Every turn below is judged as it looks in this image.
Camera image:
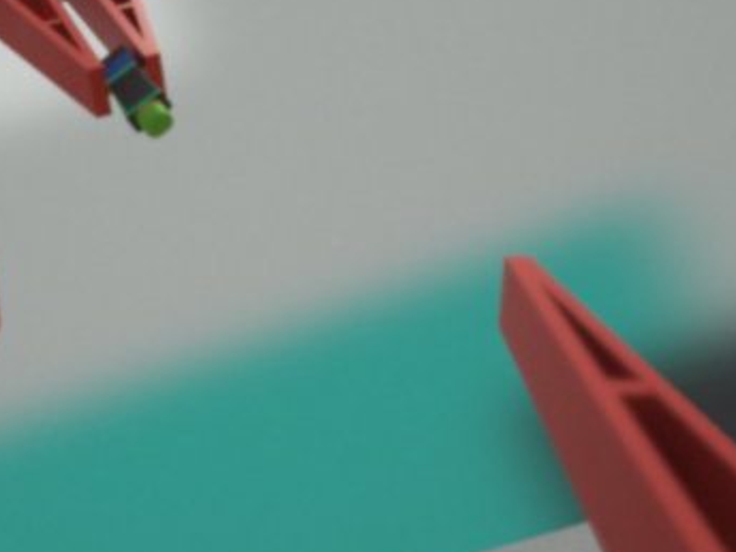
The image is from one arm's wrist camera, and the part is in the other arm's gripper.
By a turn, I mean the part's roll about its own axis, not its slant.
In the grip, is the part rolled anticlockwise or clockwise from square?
Anticlockwise
